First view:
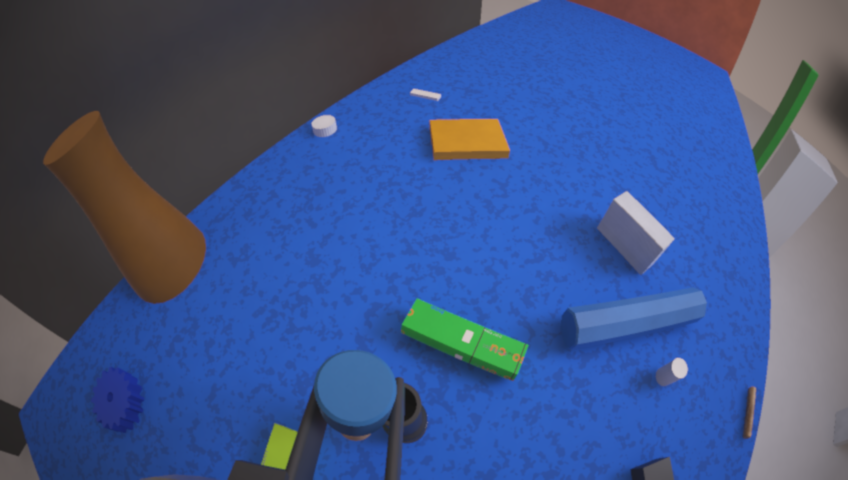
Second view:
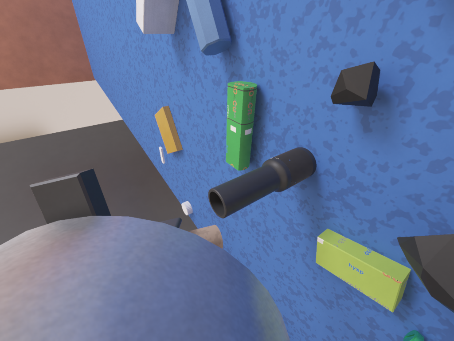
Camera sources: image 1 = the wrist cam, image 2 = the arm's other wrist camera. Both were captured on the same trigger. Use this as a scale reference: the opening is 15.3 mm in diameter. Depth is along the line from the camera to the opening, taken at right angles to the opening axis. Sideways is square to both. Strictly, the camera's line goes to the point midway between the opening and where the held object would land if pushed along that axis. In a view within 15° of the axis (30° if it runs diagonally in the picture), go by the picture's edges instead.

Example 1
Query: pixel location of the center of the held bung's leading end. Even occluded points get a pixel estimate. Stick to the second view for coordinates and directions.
(217,237)
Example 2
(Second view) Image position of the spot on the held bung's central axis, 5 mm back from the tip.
(208,240)
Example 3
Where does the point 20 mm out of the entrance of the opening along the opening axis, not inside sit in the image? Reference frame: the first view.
(392,395)
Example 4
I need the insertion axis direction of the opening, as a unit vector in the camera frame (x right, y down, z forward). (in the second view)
[0.81, -0.32, 0.49]
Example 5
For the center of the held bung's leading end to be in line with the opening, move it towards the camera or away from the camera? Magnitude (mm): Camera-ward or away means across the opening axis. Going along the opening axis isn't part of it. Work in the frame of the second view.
Away, 2.0 mm
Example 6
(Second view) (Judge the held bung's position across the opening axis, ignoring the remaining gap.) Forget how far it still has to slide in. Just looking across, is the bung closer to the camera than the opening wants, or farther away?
closer
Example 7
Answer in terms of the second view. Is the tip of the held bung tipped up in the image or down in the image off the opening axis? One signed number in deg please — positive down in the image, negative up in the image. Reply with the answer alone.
12
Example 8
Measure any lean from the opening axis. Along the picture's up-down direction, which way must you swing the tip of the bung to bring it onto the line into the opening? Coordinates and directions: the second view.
Upward
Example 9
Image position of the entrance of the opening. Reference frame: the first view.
(397,404)
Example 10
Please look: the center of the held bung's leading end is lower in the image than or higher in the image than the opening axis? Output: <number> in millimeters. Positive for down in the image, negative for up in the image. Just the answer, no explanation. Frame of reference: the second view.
16.7
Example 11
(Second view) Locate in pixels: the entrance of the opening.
(216,203)
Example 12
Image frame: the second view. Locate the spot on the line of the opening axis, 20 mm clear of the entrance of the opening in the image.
(185,218)
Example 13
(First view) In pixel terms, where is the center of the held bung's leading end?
(355,422)
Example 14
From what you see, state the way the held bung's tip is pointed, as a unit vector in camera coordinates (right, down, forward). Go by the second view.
[0.90, -0.15, 0.42]
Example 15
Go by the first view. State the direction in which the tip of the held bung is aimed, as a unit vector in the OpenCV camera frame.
[-0.17, 0.68, 0.72]
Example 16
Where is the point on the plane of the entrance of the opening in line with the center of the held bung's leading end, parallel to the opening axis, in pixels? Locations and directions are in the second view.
(231,229)
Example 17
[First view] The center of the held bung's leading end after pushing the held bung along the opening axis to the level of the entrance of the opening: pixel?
(360,425)
